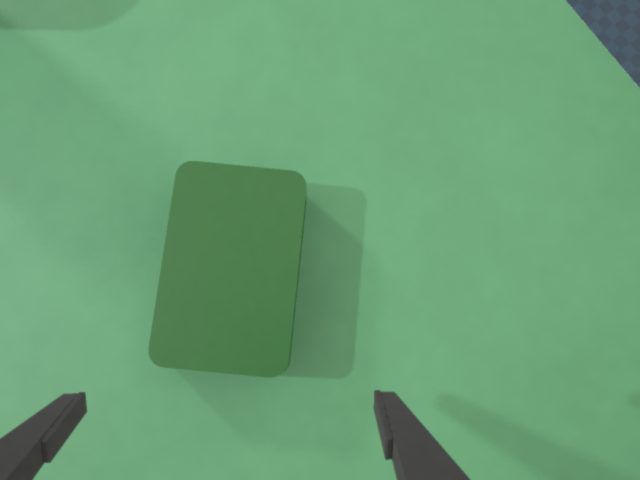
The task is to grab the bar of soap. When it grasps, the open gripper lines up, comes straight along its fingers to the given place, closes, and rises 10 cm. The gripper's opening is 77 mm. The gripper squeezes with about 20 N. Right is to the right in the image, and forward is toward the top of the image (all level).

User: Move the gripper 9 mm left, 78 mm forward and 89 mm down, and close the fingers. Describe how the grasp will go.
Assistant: It's held firmly, and lifts cleanly.

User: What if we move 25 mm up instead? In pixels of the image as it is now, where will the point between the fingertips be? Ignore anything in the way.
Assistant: (217, 408)

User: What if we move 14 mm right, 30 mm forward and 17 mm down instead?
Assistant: (285, 294)
